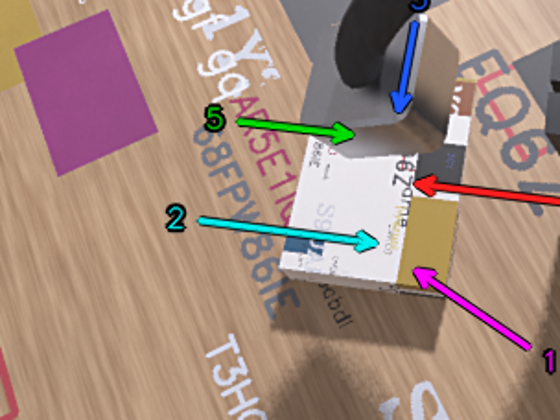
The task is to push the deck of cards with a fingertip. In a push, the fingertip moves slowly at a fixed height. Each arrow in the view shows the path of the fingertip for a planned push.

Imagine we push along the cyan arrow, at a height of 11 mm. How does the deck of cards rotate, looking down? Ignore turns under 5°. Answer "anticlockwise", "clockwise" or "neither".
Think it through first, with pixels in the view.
The push goes from [200, 220] to [373, 243].
In the view, it goes mostly right.
The center of mass is at [384, 177].
The push's line passes below the center of mass.
Pushing right, below the center of mass, turns it counterclockwise.
Answer: anticlockwise
